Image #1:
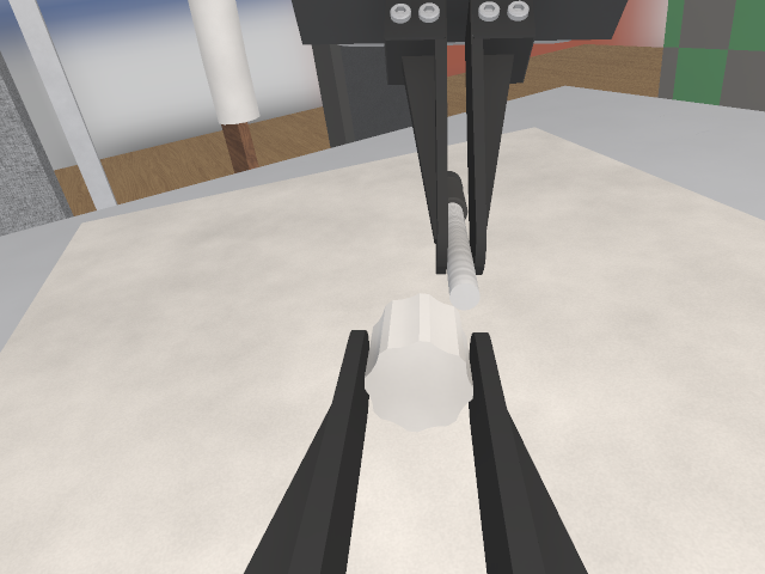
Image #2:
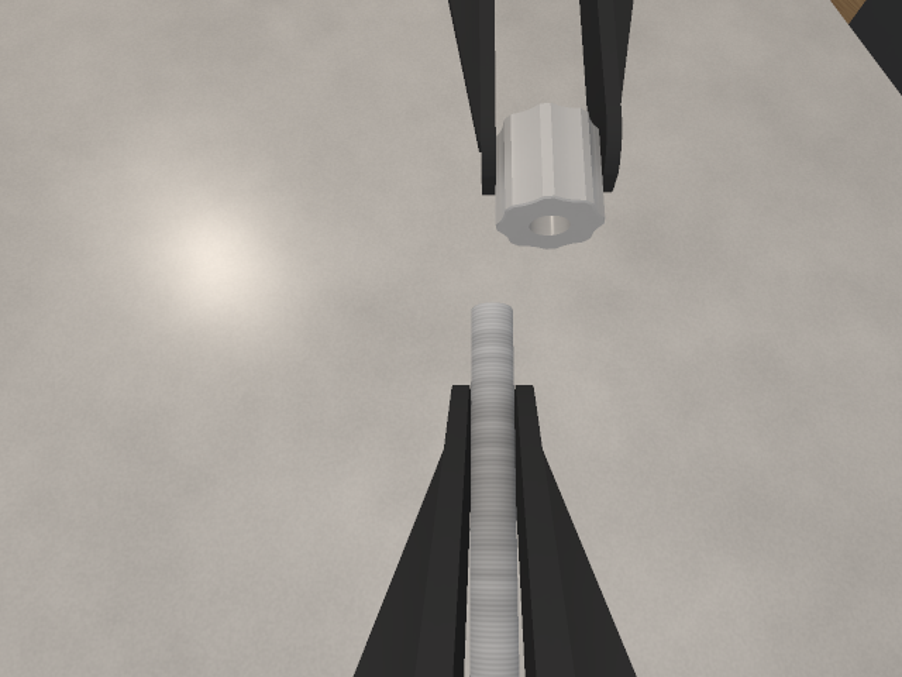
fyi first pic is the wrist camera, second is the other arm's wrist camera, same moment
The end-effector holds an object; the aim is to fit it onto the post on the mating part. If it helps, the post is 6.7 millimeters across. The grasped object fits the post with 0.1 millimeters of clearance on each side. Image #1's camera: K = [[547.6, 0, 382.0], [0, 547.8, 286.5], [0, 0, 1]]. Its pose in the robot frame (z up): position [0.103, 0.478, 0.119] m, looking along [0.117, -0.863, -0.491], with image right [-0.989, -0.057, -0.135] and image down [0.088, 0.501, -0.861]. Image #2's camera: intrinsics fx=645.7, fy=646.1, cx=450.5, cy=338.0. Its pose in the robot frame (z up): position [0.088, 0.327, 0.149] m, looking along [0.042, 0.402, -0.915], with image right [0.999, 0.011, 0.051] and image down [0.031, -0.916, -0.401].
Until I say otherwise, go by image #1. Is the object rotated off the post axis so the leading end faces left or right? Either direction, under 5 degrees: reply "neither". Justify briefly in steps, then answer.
Leading end at (419, 334)
10 mm back along its center line: (418, 362)
If it were straight, that would be at (418, 363)
The difference has a component of 0.1 px right
At about 5.54 px/mm, that's 0.1 / 5.54 = 0.0 mm
Its rear end leans asin(0.0 / 10) = 0° that way
Final answer: neither
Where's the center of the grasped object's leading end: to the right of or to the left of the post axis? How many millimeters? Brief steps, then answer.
Leading end at (419, 334), post at (464, 296)
Gap along the axis ≈ 15.7 mm
Pushed straight on, it lands at (419, 298)
Its miss has a component of 45.1 px left
Scale that way ≈ 4.53 px/mm
Offset = 45.1 / 4.53 = 10.0 mm
Final answer: 10.0 mm left
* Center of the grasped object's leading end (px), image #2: (549, 225)
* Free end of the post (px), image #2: (492, 310)
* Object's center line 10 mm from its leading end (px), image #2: (547, 175)
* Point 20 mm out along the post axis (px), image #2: (491, 203)
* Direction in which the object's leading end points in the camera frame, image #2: [-0.01, 0.95, -0.32]
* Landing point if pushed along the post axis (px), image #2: (553, 310)
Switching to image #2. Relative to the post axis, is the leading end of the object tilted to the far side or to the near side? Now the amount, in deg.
1 degree to the far side
